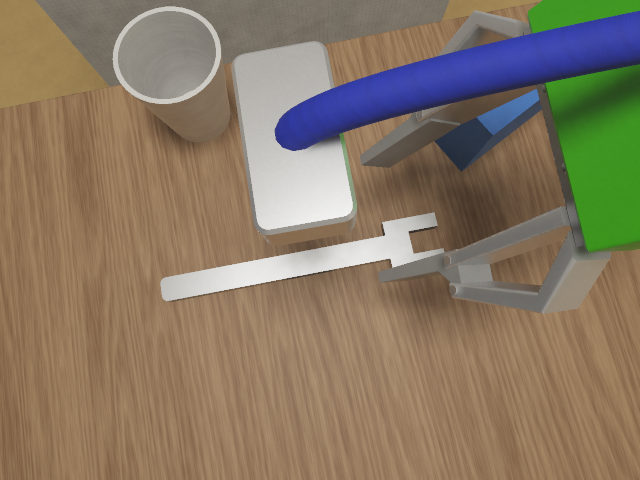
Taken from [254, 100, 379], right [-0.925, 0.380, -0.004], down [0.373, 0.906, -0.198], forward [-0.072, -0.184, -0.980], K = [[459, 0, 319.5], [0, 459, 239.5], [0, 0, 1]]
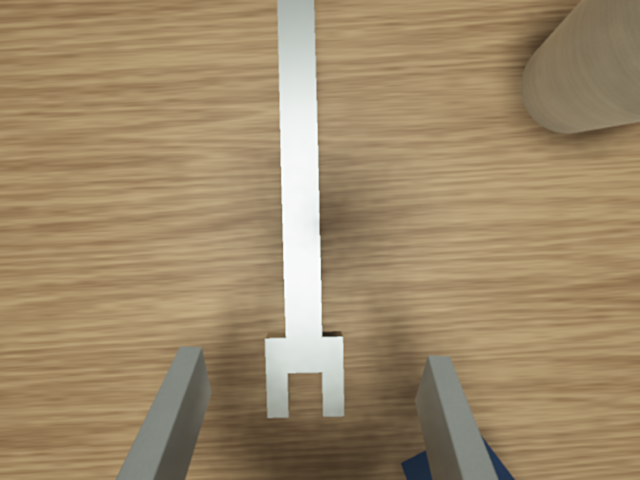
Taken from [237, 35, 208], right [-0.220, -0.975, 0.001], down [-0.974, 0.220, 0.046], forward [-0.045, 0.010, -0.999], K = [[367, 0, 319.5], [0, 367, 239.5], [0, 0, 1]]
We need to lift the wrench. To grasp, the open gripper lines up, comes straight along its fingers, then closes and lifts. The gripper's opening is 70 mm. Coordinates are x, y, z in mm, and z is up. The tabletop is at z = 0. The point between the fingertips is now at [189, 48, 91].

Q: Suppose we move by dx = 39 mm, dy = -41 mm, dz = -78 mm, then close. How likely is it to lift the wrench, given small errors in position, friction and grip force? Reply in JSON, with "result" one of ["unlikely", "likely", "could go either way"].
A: {"result": "unlikely"}

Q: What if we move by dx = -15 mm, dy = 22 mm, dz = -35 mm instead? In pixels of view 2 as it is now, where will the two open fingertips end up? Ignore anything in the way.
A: [190, 383] and [354, 389]

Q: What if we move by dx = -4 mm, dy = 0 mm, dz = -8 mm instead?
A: [216, 372] and [416, 379]
